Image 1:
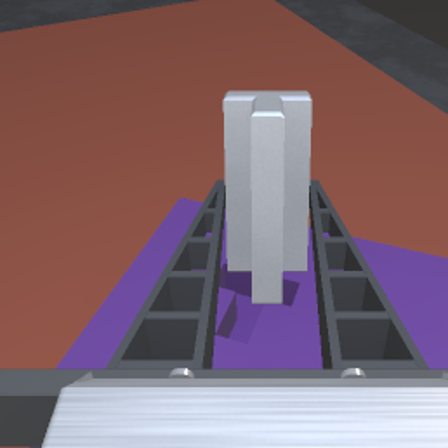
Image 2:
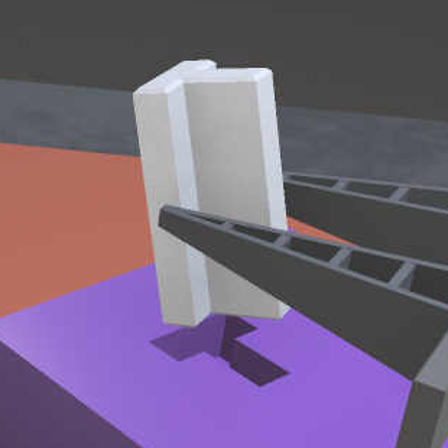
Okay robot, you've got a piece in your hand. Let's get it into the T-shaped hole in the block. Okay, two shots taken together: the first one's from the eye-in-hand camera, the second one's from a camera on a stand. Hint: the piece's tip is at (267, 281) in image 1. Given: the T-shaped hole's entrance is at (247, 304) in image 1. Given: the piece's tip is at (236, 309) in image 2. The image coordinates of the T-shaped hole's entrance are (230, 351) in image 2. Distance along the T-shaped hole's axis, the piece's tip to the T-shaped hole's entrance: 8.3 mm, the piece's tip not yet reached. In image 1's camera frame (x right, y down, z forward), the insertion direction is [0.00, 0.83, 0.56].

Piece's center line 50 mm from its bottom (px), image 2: (215, 124)
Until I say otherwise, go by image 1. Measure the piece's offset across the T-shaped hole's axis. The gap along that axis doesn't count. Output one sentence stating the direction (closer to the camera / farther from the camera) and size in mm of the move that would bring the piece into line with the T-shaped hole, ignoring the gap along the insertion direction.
Move it 2.6 mm closer to the camera.
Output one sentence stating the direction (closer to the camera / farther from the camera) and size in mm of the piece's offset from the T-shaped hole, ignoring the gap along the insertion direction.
The piece is 2.6 mm farther from the camera.
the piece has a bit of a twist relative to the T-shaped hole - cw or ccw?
ccw
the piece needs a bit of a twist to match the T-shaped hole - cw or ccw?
cw
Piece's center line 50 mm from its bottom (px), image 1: (267, 142)
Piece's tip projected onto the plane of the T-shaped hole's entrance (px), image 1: (267, 297)
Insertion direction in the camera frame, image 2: [-0.04, 0.89, 0.46]
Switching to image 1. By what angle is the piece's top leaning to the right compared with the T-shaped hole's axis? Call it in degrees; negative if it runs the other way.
1
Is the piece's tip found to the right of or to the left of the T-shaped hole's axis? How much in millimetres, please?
Right, 7.0 mm
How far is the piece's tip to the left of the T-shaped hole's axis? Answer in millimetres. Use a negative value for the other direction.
-7.0
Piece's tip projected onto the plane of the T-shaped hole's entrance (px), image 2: (231, 336)
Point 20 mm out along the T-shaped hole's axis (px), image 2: (242, 284)
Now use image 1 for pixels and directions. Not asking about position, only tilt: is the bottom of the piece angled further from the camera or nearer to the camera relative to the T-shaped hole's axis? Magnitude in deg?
Nearer, 16°
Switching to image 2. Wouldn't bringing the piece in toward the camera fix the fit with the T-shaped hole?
Yes
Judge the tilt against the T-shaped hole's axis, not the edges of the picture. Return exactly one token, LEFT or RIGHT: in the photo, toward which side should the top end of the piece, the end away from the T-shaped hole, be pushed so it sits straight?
RIGHT
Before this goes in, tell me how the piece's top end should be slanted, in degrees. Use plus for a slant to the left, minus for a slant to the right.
-15°
